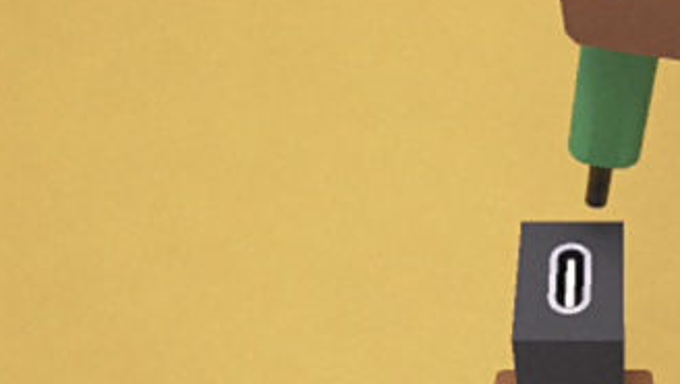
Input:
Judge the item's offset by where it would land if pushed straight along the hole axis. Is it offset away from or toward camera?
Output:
Away

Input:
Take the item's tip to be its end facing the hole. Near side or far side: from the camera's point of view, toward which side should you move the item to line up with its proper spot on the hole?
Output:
Near side

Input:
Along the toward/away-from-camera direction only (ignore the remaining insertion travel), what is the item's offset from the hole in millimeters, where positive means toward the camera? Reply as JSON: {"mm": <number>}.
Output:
{"mm": -8}

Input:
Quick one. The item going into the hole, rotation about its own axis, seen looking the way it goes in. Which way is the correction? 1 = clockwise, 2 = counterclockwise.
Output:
2

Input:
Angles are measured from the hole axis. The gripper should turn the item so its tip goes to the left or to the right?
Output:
So the tip goes to the right.

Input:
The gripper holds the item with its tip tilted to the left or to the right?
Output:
The tip is tilted to the left.

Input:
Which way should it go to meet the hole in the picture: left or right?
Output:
Left

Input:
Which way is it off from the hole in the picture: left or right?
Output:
Right
